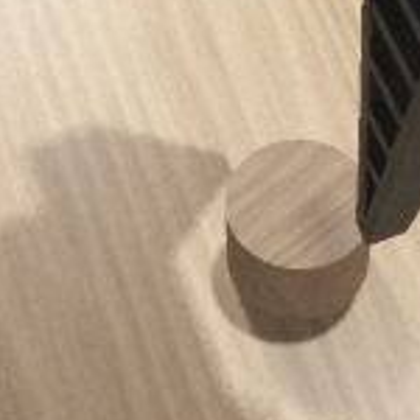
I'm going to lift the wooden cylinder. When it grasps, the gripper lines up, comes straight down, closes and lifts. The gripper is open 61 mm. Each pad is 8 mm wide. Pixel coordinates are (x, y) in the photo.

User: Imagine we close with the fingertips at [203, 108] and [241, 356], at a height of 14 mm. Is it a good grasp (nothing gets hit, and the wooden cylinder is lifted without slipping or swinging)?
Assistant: No.
